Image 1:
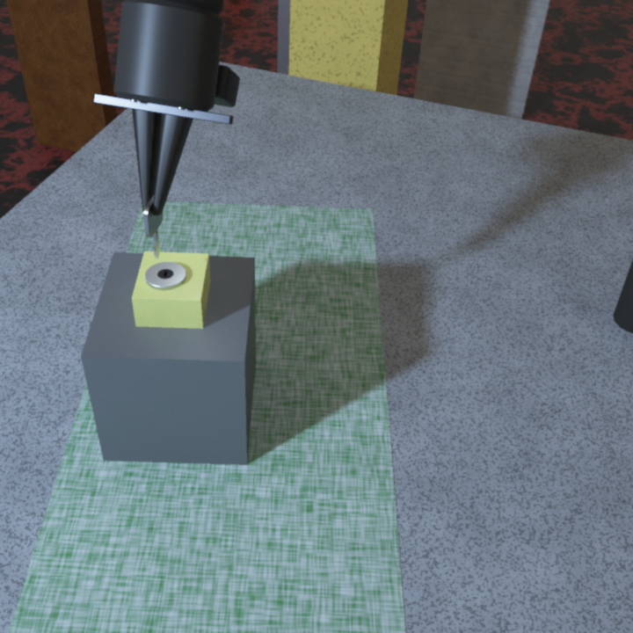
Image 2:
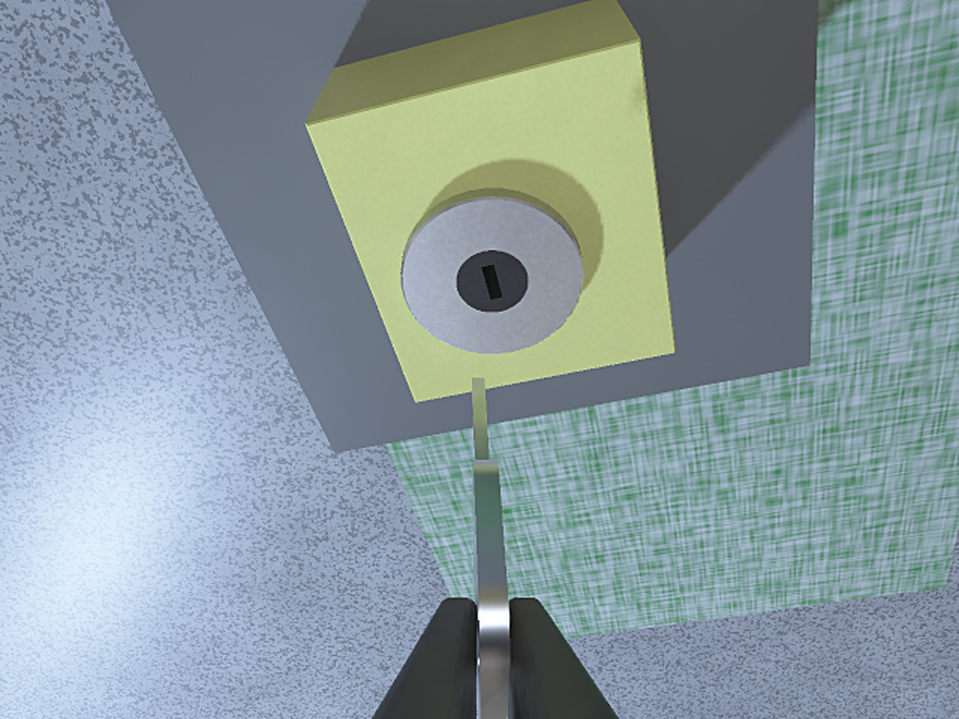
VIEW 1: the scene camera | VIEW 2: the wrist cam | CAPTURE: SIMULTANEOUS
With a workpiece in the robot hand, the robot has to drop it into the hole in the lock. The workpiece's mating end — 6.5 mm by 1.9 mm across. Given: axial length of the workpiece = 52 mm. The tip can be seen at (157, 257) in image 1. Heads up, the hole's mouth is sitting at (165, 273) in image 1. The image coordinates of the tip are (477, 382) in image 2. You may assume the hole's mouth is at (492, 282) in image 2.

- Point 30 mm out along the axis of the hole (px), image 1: (162, 242)
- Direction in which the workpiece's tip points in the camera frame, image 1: [-0.07, 0.72, 0.69]
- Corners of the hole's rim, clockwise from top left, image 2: (481, 266), (493, 264), (502, 297), (490, 299)
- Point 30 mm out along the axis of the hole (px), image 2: (495, 394)
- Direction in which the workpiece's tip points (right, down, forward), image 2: [-0.03, -0.62, 0.78]
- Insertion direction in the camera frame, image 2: [0.00, -0.61, 0.79]
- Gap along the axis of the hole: 20 mm
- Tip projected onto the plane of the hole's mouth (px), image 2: (477, 312)
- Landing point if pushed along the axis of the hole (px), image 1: (159, 278)

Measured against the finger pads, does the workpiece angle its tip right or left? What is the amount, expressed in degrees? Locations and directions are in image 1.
2 degrees left

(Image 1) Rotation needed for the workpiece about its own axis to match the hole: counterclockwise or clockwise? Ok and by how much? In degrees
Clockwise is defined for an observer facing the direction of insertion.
14 degrees counterclockwise

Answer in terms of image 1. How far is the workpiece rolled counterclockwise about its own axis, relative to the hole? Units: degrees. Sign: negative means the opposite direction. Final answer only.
-14

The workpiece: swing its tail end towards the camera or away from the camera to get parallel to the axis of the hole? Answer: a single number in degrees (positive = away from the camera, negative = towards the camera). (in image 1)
2

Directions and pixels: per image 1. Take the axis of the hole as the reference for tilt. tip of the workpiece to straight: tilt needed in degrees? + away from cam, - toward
-2°

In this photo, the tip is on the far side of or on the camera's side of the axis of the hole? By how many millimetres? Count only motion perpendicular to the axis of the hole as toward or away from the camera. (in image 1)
5 mm to the camera's side

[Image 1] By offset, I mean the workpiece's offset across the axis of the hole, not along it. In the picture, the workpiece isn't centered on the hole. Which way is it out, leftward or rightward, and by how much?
Leftward, 5 mm

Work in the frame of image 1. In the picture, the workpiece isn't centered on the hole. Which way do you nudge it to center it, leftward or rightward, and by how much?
Rightward, 5 mm

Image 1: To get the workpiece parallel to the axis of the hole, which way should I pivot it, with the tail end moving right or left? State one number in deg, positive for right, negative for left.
-1

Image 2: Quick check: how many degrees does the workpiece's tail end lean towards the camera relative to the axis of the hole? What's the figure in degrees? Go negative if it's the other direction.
-1

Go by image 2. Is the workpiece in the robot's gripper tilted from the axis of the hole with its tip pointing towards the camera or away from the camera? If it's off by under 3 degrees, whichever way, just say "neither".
neither
